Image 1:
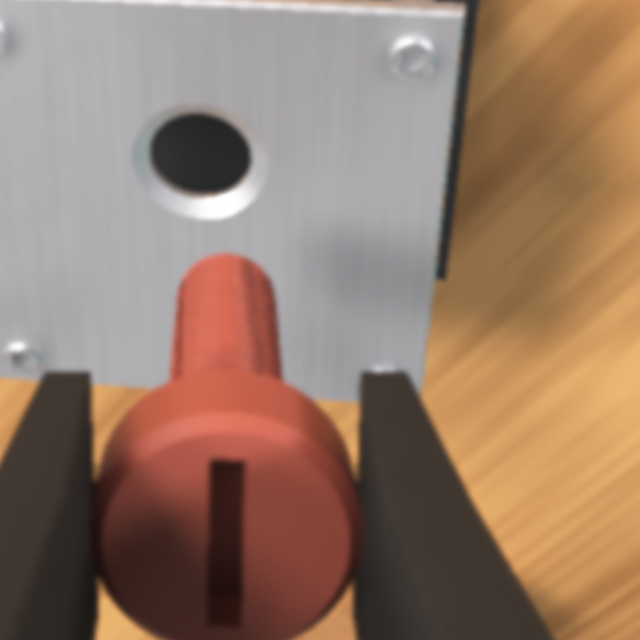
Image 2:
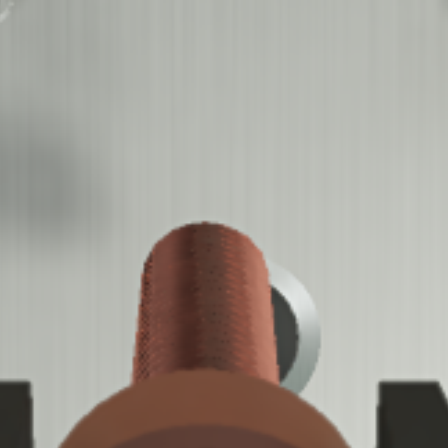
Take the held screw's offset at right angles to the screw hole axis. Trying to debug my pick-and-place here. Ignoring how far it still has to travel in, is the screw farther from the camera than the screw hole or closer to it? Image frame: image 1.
Farther

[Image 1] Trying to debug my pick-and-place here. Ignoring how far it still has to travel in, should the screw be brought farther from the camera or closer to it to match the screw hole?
Closer

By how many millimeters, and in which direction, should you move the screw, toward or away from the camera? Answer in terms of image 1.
5.1 mm toward the camera

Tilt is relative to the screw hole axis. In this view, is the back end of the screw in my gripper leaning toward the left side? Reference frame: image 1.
No

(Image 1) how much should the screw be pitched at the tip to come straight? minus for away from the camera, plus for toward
+20°

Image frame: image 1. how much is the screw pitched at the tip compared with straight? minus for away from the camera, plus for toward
-20°

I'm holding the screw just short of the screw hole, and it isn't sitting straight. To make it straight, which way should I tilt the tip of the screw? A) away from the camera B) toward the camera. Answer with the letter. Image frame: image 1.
B

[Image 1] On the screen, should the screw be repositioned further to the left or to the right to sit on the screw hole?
It should be repositioned further to the left.

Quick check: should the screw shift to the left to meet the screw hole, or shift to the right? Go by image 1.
It should shift to the left.
